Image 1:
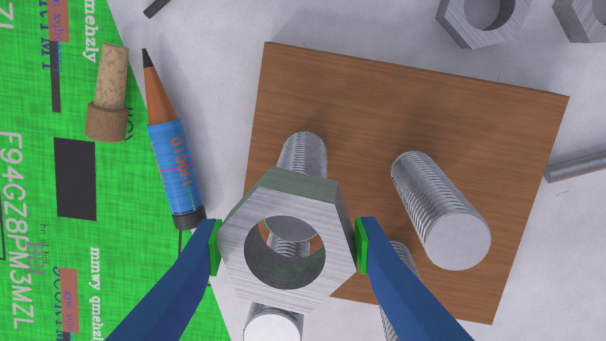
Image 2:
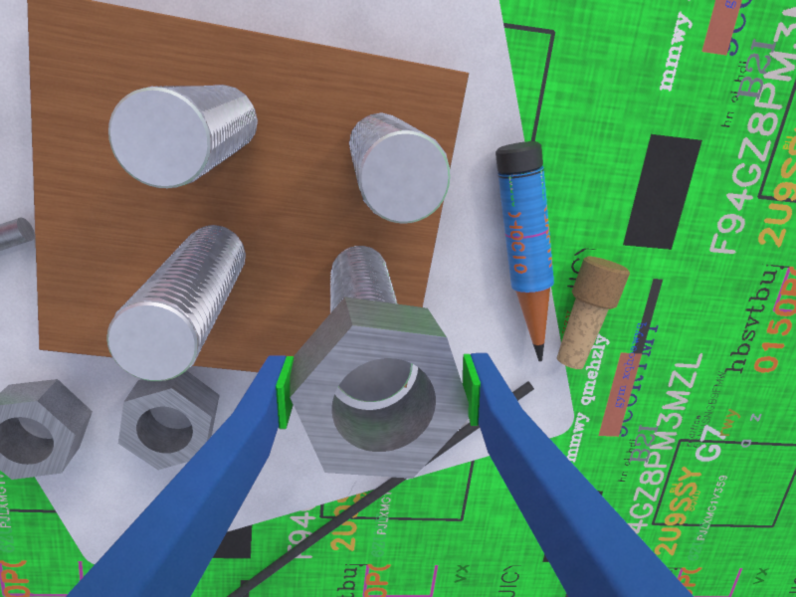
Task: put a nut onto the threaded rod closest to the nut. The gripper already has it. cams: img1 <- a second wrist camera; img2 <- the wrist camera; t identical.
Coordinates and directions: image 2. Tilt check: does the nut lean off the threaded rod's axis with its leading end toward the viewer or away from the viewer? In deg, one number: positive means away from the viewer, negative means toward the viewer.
+1
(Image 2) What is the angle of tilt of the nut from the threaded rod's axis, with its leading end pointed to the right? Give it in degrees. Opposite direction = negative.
-4
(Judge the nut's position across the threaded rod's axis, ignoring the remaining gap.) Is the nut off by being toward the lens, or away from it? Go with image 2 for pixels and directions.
Toward the lens, 1.9 mm.
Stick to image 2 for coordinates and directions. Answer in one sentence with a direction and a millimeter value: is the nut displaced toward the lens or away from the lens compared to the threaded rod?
It is displaced 1.9 mm toward the lens.
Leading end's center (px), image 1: [293, 225]
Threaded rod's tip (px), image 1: [294, 213]
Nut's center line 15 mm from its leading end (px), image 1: [285, 249]
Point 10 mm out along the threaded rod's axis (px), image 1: [291, 226]
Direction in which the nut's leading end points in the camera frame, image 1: [0.12, -0.31, 0.94]
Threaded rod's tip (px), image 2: [372, 367]
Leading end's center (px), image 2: [372, 368]
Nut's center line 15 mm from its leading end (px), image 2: [383, 401]
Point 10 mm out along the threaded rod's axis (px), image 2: [375, 388]
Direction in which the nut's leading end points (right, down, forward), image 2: [-0.17, -0.32, 0.93]
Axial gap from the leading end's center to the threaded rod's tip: 4.4 mm
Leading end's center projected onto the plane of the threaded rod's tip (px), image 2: [371, 360]
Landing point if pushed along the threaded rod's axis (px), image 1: [294, 219]
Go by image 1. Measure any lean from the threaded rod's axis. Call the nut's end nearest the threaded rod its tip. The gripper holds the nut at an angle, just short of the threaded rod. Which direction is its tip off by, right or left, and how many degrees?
Right, 4 degrees
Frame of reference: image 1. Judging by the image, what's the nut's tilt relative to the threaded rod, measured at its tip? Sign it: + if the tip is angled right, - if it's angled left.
4°
